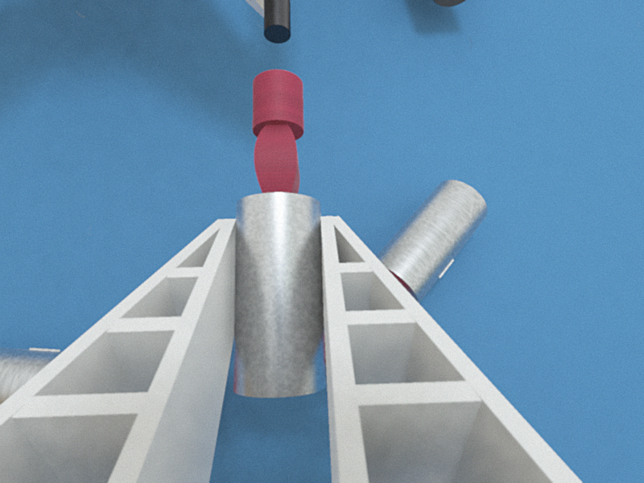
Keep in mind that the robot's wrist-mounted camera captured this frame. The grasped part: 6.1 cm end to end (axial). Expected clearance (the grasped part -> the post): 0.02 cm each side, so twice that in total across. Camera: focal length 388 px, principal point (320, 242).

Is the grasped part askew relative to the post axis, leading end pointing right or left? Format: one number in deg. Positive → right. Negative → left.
0
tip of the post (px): (277, 34)
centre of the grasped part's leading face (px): (278, 83)
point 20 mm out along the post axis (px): (278, 119)
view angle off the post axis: 52°
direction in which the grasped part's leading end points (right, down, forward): [-0.03, -0.98, 0.18]
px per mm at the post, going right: 4.6
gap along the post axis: 12 mm
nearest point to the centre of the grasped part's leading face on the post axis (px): (277, 83)
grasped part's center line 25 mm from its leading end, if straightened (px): (279, 197)
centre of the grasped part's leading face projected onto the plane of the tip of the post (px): (277, 34)
